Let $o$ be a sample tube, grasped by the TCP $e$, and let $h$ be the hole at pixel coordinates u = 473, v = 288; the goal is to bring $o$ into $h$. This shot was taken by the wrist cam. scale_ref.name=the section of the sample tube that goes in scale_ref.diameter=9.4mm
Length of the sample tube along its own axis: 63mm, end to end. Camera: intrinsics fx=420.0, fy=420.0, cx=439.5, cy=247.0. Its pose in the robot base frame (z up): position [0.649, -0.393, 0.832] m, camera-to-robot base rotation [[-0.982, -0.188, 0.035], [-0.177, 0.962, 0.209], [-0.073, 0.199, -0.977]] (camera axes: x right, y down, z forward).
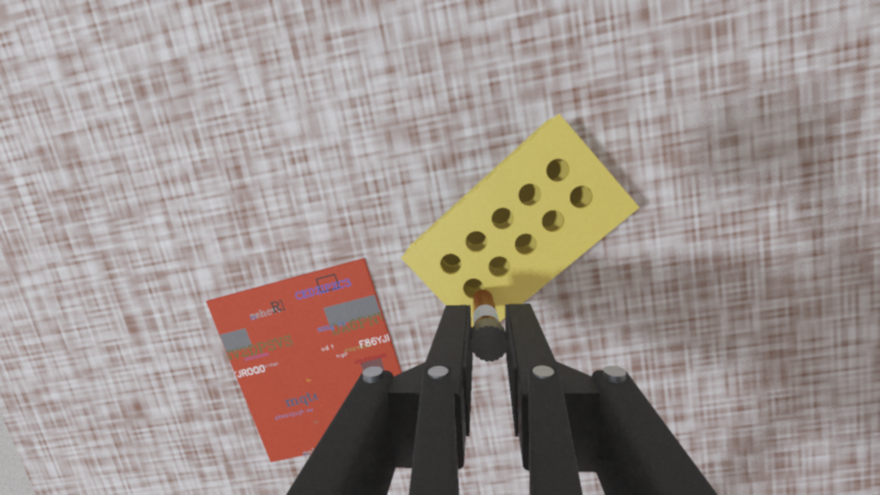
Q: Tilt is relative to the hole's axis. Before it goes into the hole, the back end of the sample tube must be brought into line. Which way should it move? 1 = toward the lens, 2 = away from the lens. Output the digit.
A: 2
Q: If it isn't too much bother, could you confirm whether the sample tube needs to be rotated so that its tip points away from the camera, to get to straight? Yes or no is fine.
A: No
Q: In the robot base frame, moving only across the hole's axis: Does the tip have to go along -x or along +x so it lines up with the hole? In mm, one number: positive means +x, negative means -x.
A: 5.0
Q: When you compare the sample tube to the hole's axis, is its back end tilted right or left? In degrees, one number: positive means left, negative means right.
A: 0
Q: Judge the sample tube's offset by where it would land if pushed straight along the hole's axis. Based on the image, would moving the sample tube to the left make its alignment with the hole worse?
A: No
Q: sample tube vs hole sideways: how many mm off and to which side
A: 4.1 mm, right
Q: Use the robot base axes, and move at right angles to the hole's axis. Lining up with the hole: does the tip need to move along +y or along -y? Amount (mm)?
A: -y, 2.9 mm
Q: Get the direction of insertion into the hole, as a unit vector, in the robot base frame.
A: [0.00, 0.00, -1.00]
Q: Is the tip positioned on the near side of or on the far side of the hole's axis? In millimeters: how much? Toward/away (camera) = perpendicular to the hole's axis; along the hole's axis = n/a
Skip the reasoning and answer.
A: Far side, 4.1 mm
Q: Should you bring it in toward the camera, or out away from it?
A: In toward the camera
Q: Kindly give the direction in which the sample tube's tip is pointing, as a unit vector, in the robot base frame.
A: [-0.02, 0.10, -0.99]
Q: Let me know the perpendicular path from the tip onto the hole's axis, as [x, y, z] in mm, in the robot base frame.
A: [5.0, -2.9, 0.0]
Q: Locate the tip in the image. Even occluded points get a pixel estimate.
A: (483, 299)
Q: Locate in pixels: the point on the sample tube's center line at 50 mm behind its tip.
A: (487, 331)
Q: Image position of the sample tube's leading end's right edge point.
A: (492, 298)
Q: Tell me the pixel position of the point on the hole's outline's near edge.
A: (473, 278)
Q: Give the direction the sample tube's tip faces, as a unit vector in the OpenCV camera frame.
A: [0.07, -0.10, 0.99]
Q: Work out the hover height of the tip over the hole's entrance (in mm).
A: 3.6 mm
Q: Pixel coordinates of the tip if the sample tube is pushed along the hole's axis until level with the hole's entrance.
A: (482, 296)
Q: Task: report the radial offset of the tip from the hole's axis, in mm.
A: 5.8 mm
